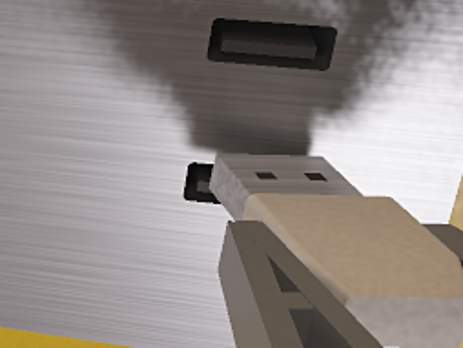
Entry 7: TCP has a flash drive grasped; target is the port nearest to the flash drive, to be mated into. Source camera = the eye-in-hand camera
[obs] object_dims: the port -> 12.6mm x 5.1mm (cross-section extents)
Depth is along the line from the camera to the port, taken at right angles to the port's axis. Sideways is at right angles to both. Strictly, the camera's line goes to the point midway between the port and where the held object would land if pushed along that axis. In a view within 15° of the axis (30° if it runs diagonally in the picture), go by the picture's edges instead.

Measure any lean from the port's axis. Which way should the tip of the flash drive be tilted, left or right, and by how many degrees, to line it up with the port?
Right, 15 degrees
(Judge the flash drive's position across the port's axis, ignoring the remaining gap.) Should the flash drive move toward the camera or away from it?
away
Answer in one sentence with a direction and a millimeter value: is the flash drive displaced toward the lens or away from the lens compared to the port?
It is displaced 3 mm toward the lens.
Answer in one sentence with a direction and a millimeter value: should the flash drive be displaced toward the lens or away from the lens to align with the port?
It should be displaced 3 mm away from the lens.
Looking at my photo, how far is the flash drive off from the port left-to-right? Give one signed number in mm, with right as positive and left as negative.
+3 mm
